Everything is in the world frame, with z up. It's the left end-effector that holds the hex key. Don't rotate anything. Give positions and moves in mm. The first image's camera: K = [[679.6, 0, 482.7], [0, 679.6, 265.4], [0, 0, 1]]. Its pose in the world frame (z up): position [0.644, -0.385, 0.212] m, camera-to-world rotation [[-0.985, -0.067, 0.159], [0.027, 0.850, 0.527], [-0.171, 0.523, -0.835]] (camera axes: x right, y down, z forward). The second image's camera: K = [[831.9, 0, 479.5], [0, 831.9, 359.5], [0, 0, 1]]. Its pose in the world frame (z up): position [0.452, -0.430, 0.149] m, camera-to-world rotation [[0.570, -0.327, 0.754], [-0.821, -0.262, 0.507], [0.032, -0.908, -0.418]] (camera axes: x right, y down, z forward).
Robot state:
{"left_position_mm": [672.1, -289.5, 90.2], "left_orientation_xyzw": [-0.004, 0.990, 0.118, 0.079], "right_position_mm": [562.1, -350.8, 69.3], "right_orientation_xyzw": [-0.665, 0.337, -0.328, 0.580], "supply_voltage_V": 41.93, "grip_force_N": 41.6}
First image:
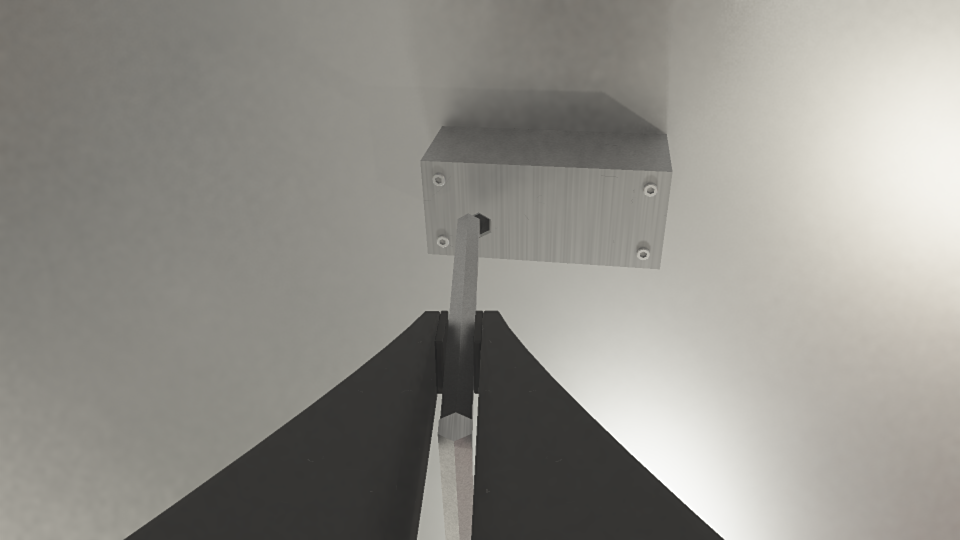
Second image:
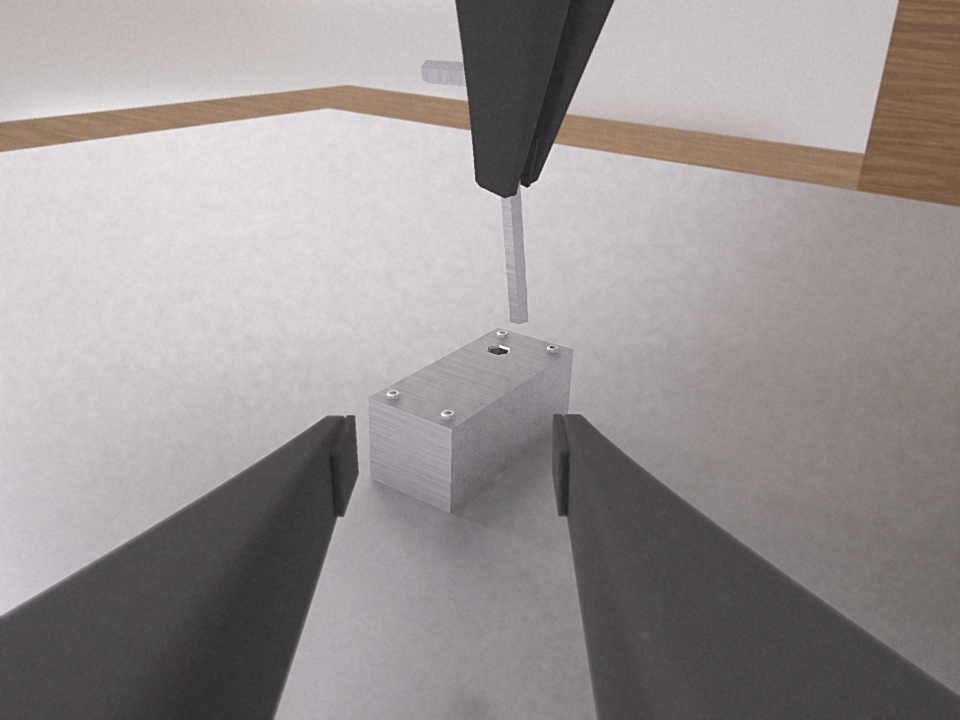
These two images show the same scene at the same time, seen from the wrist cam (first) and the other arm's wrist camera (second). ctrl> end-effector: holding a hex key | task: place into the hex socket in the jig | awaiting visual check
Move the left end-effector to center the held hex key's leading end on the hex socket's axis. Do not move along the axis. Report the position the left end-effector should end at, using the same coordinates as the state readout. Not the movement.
[671.7, -281.8, 90.2]
